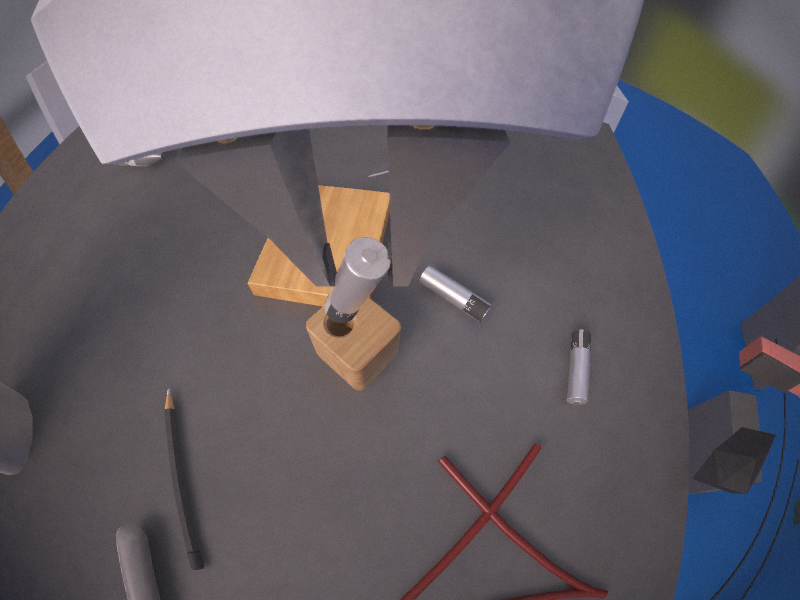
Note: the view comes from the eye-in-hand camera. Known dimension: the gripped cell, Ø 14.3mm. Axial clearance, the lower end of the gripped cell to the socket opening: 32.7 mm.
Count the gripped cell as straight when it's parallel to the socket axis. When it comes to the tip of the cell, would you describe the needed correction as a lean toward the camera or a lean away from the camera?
Toward
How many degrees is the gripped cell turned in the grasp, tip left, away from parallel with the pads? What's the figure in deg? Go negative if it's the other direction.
19
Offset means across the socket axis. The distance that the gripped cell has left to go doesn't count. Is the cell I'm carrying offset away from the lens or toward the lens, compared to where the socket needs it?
It's offset toward the lens.
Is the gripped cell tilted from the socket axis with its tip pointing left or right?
Left
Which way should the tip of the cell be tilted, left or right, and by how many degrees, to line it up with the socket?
Right, 12 degrees
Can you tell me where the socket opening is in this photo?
(340, 322)
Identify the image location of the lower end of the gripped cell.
(340, 307)
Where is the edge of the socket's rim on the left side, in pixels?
(326, 324)
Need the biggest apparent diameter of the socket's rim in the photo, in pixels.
28 px
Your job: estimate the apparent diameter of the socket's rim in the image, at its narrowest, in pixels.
25 px
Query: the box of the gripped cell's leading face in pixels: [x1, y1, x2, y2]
[324, 292, 356, 323]
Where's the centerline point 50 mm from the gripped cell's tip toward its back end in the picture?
(368, 257)
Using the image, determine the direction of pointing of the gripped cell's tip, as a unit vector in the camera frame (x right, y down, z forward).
[-0.32, 0.33, 0.89]
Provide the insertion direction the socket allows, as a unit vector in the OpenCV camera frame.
[-0.06, 0.52, 0.85]
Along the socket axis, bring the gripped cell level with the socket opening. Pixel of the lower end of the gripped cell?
(346, 339)
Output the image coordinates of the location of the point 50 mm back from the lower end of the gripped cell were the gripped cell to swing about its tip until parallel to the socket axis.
(327, 228)
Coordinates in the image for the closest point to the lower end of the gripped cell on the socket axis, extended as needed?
(333, 288)
